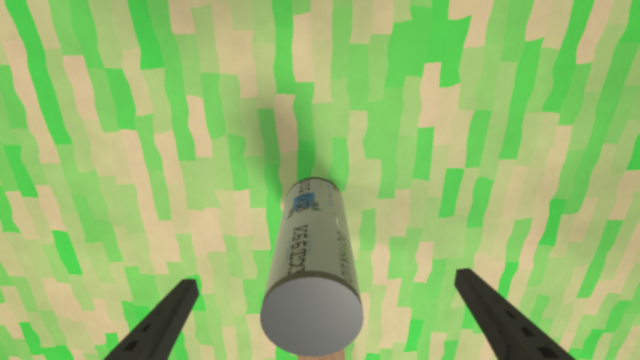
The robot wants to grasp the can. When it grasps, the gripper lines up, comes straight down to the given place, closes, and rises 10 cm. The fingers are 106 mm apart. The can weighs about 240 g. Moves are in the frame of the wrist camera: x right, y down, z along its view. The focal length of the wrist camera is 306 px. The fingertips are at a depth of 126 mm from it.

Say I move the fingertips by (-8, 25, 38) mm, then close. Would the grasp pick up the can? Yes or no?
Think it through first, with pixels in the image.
Open fingertips: (210, 307) and (407, 300)
Their height above the table: 125 mm
Way in: clear.
The fingers overlap it by 9 mm from their tips.
Width at the pads: 52 mm
Once gripped, the pads press on it head-on.
Weight: about 240 g
Center of mass: (313, 245), 1 mm horizontally from the middle of where it's gripped
The pads can hold that.
Answer: Yes
